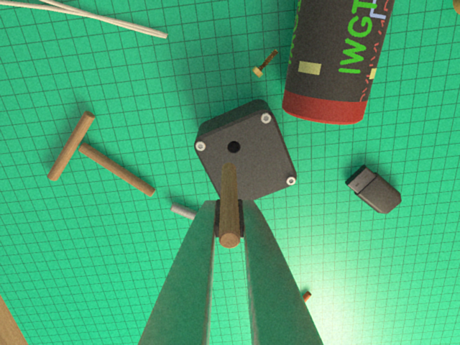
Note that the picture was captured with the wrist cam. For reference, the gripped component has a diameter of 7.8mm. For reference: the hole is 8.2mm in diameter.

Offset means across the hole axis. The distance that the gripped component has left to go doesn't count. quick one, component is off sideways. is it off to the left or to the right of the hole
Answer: to the left
